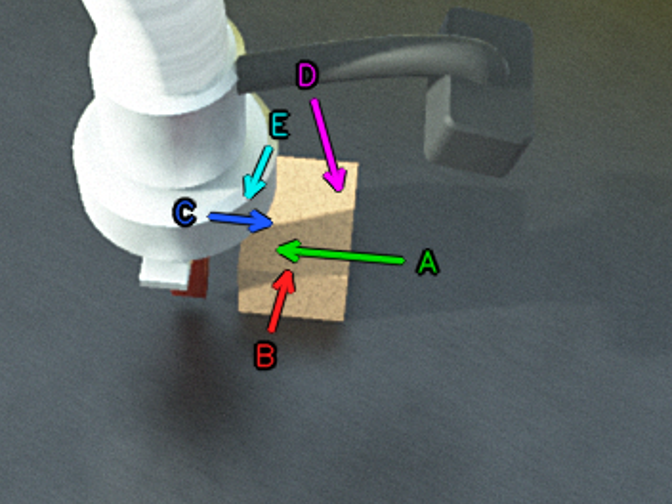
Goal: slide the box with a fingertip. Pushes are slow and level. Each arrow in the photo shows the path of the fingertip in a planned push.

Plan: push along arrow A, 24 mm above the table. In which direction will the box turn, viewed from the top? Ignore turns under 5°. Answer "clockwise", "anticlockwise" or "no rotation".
clockwise
